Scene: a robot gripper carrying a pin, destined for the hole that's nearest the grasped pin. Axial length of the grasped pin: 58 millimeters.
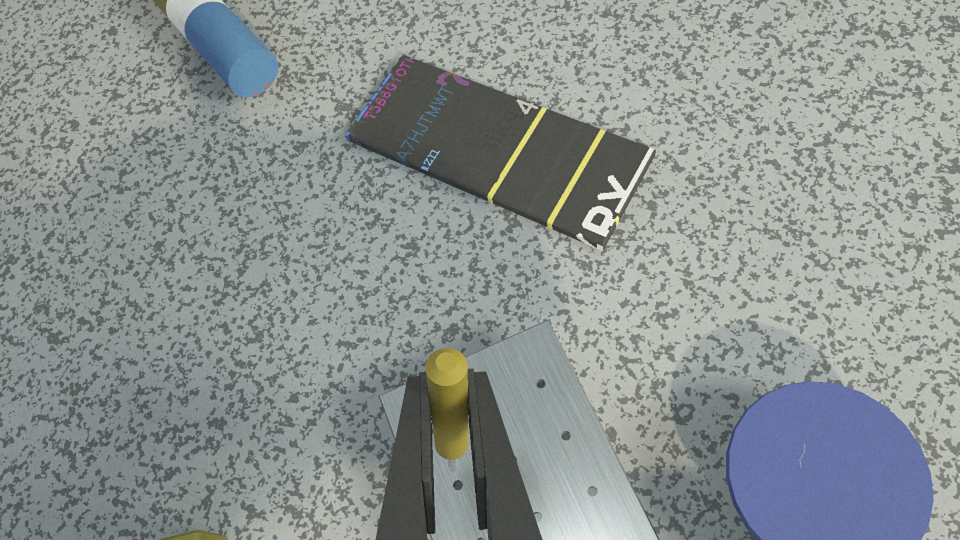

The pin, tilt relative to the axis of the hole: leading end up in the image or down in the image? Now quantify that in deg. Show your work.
Leading end at (453, 471)
50 mm back along its center line: (447, 382)
If it were straight, that would be at (408, 423)
The difference has a component of 42.0 px up in the image
At about 5.39 px/mm, that's 42.0 / 5.39 = 7.8 mm
Its rear end leans asin(7.8 / 50) = 9° that way, so its leading end points down in the image
Answer: 9° down
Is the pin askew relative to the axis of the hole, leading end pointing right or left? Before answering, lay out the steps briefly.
Leading end at (453, 471)
50 mm back along its center line: (447, 382)
If it were straight, that would be at (408, 423)
The difference has a component of 37.1 px right
At about 5.39 px/mm, that's 37.1 / 5.39 = 6.9 mm
Its rear end leans asin(6.9 / 50) = 8° that way, so its leading end points left
Answer: Left
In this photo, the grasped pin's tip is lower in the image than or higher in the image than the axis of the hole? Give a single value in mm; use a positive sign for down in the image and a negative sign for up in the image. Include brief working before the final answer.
Leading end at (453, 471), hole at (457, 485)
Gap along the axis ≈ 6.3 mm
Pushed straight in, it lands at (457, 475)
Its miss has a component of 9.8 px up in the image
Scale that way ≈ 4.14 px/mm
Offset = 9.8 / 4.14 = 2.4 mm
Answer: -2.4
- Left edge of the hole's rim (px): (453, 485)
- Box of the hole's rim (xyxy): [453, 480, 462, 490]
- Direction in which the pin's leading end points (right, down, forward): [-0.01, 0.55, 0.83]
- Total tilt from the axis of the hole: 12°
